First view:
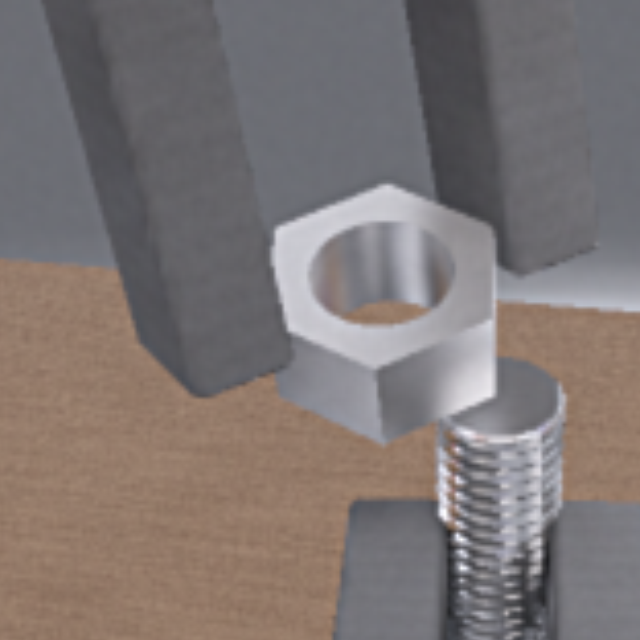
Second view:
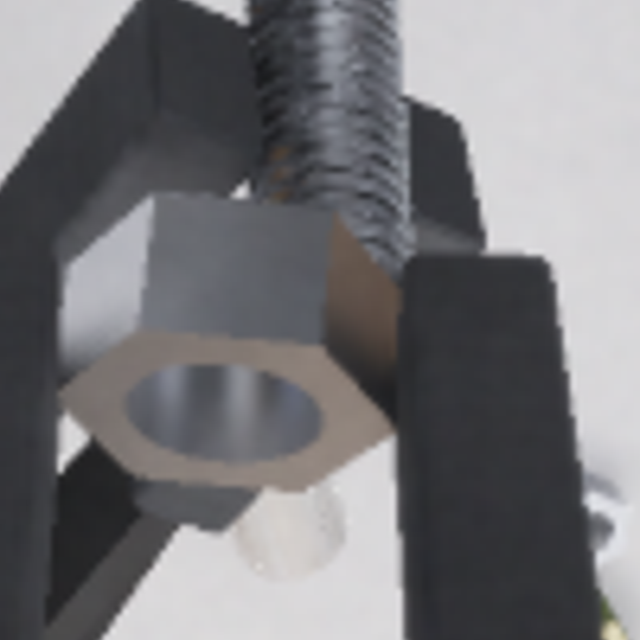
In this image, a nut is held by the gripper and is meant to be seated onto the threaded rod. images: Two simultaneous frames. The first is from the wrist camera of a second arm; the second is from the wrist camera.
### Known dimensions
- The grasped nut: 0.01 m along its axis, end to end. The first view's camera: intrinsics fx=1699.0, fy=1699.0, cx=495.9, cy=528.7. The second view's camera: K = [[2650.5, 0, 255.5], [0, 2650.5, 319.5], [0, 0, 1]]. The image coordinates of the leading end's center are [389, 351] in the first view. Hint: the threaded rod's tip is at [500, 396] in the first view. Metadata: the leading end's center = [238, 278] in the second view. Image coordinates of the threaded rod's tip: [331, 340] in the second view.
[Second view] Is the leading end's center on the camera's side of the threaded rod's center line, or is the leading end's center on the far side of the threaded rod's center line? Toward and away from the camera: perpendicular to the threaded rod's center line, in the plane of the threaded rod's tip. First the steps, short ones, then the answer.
The second view: leading end at [238, 278], threaded rod at [331, 340]
The first view: leading end at [389, 351], threaded rod at [500, 396]
Let g be the gap along the axis, d the offset away from the second view's camera, and s the offset to the right in the second view
s ≈ -6.1 mm
In the second view it looks -4.2 mm out along the axis: 0.8 g + 0.59 d + 0.01 s = -4.2
In the first view it looks 3.9 mm out along the axis: 0.74 g - 0.55 d + 0.37 s = 3.9
Solving: g = 1.5 mm, d = -9.1 mm
Final answer: Camera's side

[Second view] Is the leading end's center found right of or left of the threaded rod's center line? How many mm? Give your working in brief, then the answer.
Leading end at [238, 278], threaded rod at [331, 340]
Gap along the axis ≈ 1.6 mm
Pushed straight on, it lands at [238, 259]
Its miss has a component of 91.9 px left
Scale that way ≈ 14.96 px/mm
Offset = 91.9 / 14.96 = 6.1 mm
Final answer: Left, 6.1 mm

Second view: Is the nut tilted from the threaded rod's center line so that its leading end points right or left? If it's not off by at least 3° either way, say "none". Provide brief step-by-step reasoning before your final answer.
Leading end at [238, 278]
10 mm back along its center line: [224, 412]
If it were straight, that would be at [238, 404]
The difference has a component of 14.6 px left
At about 15.86 px/mm, that's 14.6 / 15.86 = 0.9 mm
Its tail end leans asin(0.9 / 10) = 5° that way, so its leading end points right
Final answer: Right

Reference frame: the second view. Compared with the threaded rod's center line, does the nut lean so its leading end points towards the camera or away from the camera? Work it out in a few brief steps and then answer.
If it were straight, the nut would be seen about 52° from end-on
It's seen about 58° from end-on
Its tail end leans 58 - 52 = 6° away from the camera, so its leading end points towards the camera
Final answer: Towards
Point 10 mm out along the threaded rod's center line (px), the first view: [501, 309]
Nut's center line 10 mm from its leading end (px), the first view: [381, 274]
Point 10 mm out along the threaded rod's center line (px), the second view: [334, 462]
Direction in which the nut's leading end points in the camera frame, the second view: [0.09, -0.85, 0.52]
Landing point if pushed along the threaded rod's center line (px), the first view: [390, 364]
